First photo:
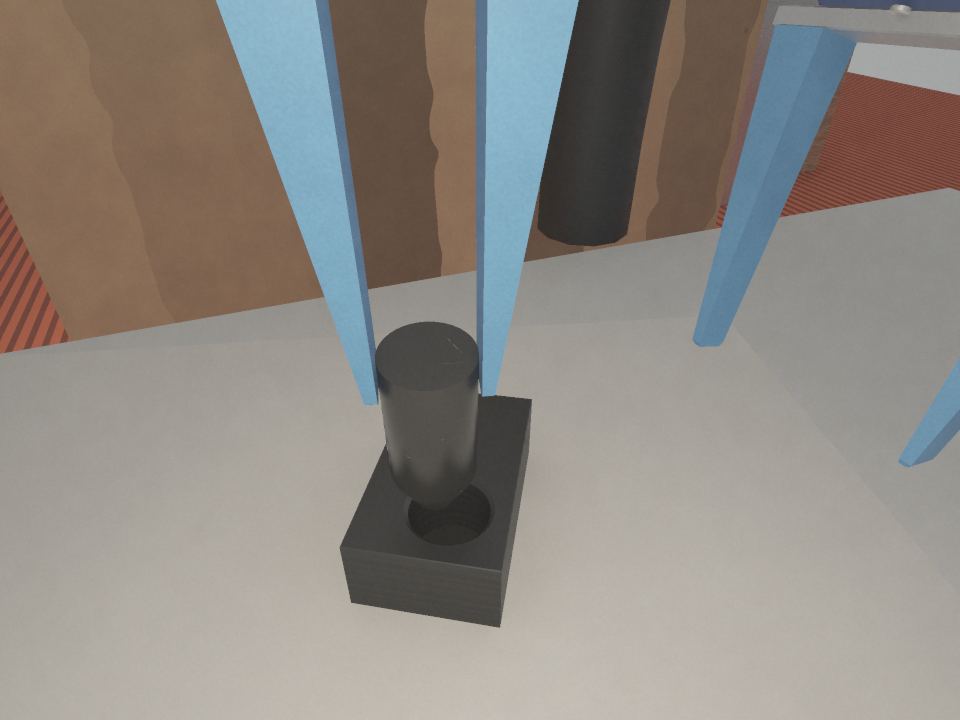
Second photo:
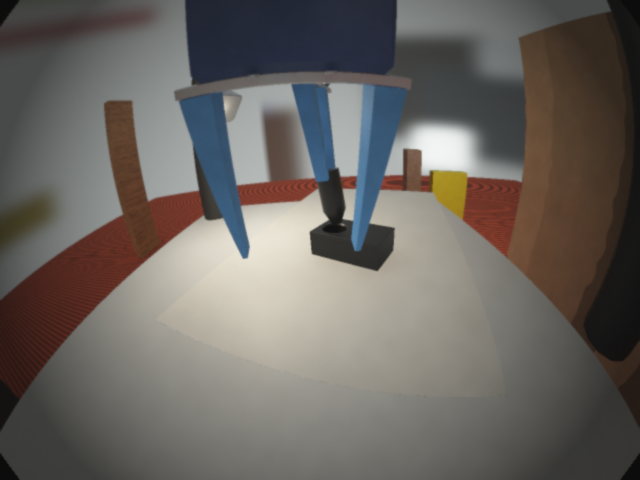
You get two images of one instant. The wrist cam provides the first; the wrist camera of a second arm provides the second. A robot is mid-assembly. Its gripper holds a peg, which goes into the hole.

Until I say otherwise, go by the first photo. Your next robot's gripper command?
Tilt the peg's back end 7° away from the viewer, pivoting on its tip. Shift the peg 4.5 mm to the right and 1.4 mm toward the viewer. Then push it straight in.
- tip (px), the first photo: (435, 495)
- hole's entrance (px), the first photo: (449, 507)
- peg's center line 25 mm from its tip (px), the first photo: (432, 447)
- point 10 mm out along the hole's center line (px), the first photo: (448, 487)
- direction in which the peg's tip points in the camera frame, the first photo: [-0.01, 0.74, 0.68]
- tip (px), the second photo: (336, 222)
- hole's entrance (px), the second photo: (334, 227)
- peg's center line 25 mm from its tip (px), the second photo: (333, 202)
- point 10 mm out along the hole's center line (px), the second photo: (334, 220)
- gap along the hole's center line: 5.3 mm
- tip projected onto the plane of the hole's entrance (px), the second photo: (336, 226)
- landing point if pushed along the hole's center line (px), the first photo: (436, 505)

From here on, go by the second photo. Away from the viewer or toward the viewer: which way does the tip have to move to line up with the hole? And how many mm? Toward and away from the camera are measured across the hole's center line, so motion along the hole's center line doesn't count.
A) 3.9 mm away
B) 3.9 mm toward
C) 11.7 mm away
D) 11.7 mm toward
B

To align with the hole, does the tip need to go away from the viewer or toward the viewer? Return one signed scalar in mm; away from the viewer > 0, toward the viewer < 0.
-3.9
